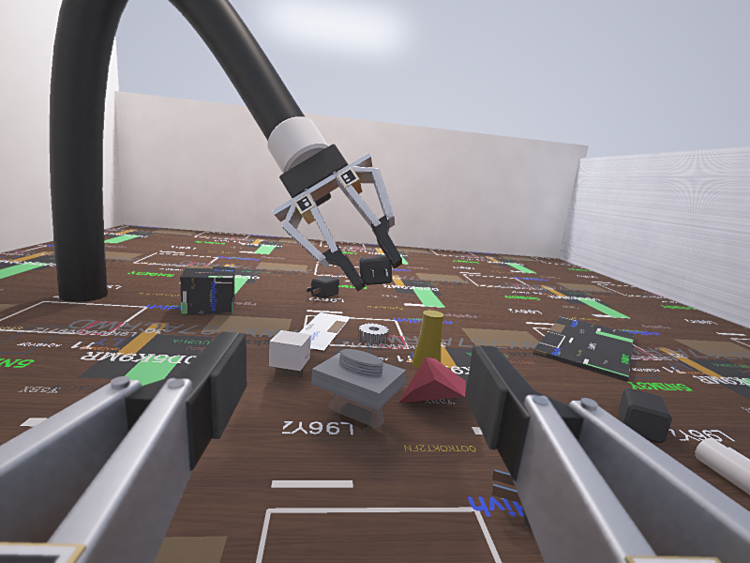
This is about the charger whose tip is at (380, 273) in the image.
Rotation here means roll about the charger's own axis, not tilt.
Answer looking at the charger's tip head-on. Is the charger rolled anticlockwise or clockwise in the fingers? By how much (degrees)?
Clockwise, 28 deg
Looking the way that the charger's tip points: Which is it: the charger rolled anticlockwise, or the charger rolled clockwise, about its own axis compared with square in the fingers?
Anticlockwise
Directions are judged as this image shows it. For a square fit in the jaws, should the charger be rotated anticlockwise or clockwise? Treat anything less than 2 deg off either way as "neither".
Anticlockwise
